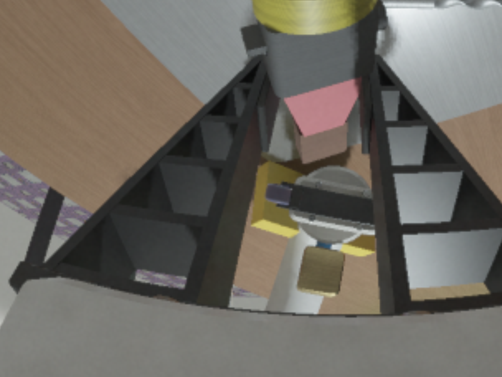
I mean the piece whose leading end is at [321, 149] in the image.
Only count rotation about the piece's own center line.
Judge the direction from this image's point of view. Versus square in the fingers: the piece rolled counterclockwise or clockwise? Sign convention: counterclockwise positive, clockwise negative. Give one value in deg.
21.7
